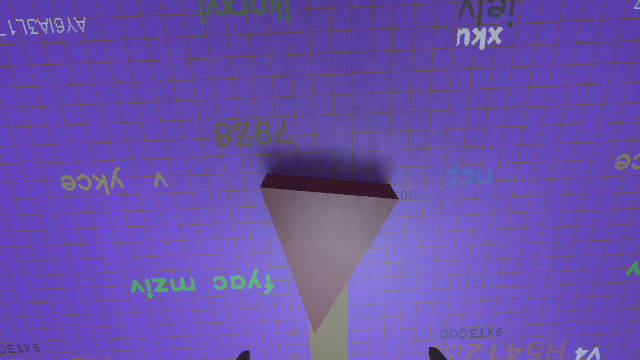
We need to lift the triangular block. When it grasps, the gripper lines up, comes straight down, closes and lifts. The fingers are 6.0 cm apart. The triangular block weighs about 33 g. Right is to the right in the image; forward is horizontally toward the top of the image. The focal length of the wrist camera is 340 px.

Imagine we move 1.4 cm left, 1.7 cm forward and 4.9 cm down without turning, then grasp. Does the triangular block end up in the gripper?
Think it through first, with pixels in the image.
Open fingertips: (238, 238) and (369, 236)
Their height above the table: 0.7 cm
Way in: clear.
The fingers overlap it by 1.2 cm from their tips.
Width at the pads: 3.6 cm
Once gripped, the pads press on it about 20° from head-on.
Weight: about 33 g
Center of mass: (323, 234), 0.3 cm horizontally from the middle of where it's gripped
The pads can hold that.
Answer: Yes.

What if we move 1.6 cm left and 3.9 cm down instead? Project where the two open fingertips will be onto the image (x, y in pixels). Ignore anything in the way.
(230, 284) and (365, 281)
